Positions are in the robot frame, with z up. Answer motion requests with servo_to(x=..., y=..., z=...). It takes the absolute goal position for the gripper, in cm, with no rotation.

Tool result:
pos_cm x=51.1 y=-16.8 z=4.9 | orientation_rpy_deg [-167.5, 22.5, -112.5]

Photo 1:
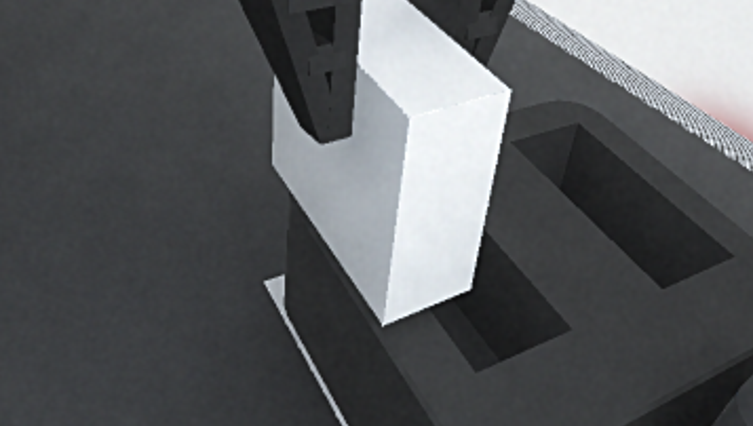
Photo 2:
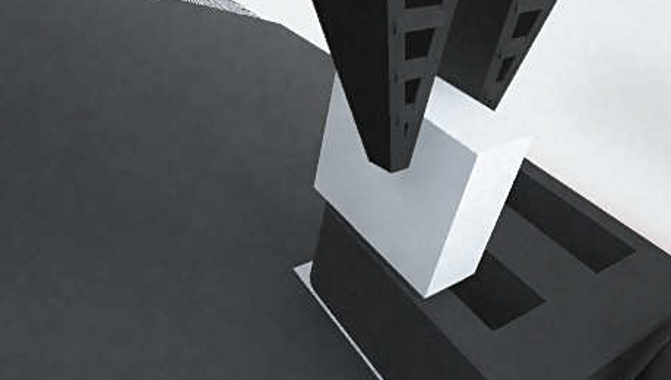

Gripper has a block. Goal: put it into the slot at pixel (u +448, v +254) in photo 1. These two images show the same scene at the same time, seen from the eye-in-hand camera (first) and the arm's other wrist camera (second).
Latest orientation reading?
[-167.5, 22.5, -112.5]
